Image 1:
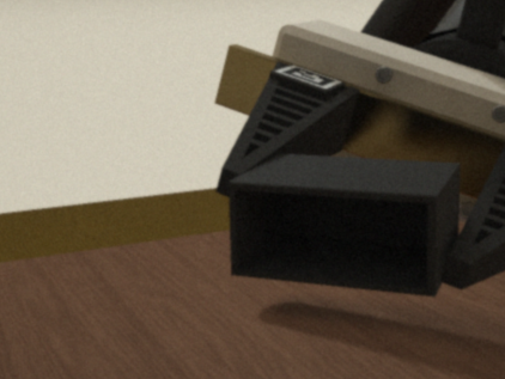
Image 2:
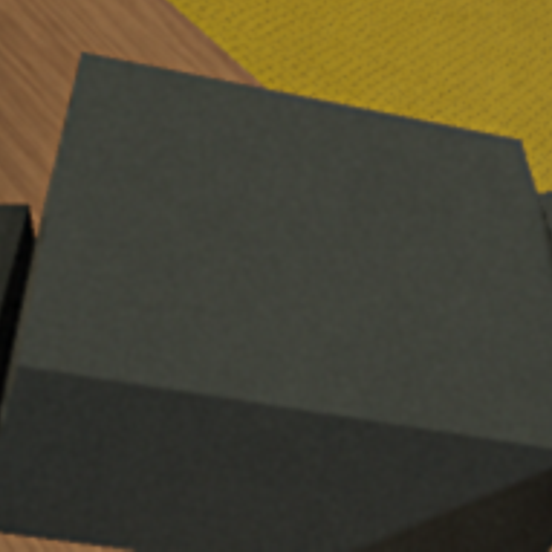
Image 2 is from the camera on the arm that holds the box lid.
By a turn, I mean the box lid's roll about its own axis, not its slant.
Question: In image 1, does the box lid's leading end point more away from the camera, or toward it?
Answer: toward

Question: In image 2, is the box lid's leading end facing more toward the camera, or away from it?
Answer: away

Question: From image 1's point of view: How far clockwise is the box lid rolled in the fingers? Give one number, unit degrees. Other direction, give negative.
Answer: -17

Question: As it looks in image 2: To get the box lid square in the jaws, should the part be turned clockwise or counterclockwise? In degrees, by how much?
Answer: counterclockwise, 17°
